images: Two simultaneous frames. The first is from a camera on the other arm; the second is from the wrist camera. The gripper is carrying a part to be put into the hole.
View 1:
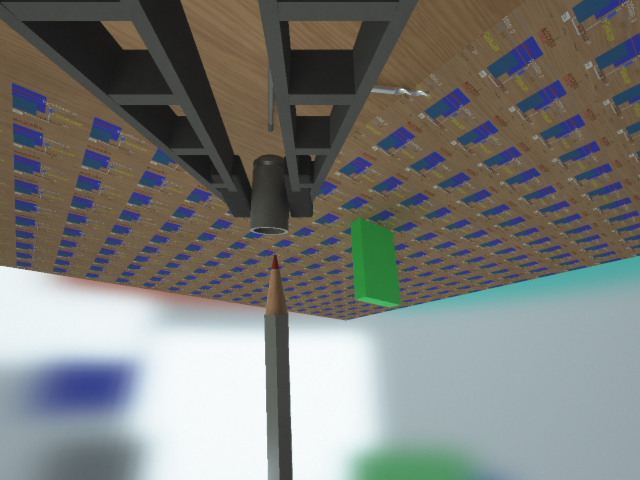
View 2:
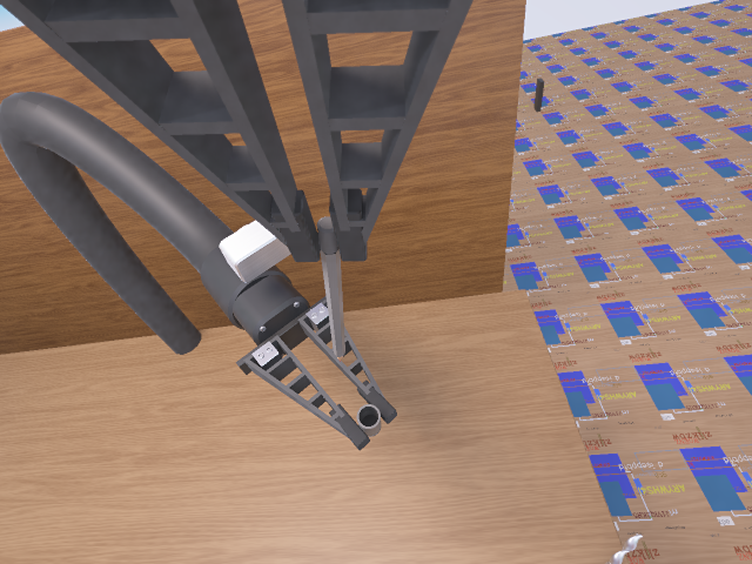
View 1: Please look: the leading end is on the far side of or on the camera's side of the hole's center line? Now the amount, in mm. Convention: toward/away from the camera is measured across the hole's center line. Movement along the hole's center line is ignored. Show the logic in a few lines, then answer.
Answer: View 1: leading end at [275, 254], hole at [269, 231]
View 2: leading end at [340, 361], hole at [368, 416]
Let g be the gap along the axis, d the offset away from view 1's camera, and s the offset to the right in view 1
s ≈ 2.3 mm
In view 1 it looks 7.0 mm out along the axis: 0.98 g + 0.19 d = 7.0
In view 2 it looks 39.7 mm out along the axis: 0.21 g - 0.92 d + 0.34 s = 39.7
Solving: g = 14.7 mm, d = -38.9 mm
=> 38.9 mm to the camera's side
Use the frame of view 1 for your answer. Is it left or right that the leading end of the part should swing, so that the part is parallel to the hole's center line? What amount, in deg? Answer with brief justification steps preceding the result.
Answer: Leading end at [275, 254]
50 mm back along its center line: [279, 430]
If it were straight, that would be at [268, 435]
The difference has a component of 11.1 px right
At about 3.62 px/mm, that's 11.1 / 3.62 = 3.1 mm
Its back end leans asin(3.1 / 50) = 4° that way, so its leading end points left
=> 4° right
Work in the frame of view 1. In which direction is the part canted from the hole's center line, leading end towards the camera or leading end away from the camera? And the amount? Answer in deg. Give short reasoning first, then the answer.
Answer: If it were straight, the part would be seen about 83° from end-on
It's seen about 86° from end-on
Its back end leans 86 - 83 = 3° away from the camera, so its leading end points towards the camera
=> 3° towards
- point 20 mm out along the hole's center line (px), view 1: [267, 278]
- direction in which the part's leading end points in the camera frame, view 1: [-0.04, -0.99, 0.11]
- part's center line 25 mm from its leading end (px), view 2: [339, 347]
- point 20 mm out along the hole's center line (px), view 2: [367, 409]
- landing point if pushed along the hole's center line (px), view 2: [342, 368]
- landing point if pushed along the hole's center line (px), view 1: [276, 207]
